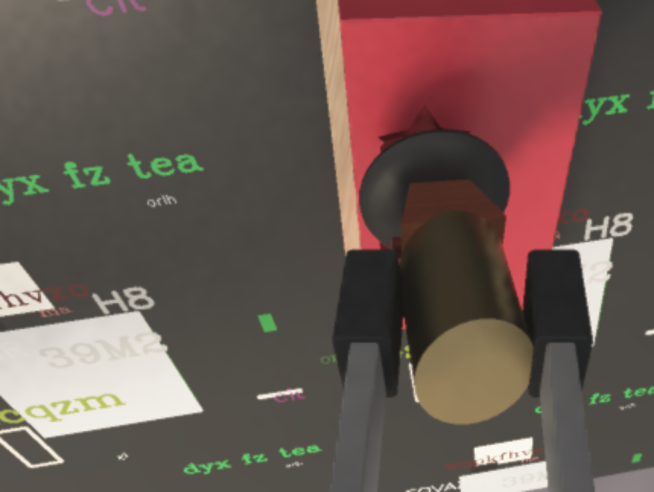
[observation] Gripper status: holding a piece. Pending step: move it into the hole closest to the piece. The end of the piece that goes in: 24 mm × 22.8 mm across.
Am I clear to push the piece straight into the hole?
Yes. It's lined up and straight, so slide it straight in.

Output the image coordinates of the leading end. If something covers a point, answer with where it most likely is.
(424, 148)

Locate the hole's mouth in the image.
(424, 146)

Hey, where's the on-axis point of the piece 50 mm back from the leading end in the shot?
(455, 286)

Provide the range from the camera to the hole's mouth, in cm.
18.6 cm

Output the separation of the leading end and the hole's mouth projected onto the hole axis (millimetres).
0.9 mm

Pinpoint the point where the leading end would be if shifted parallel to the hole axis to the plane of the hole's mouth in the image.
(424, 146)
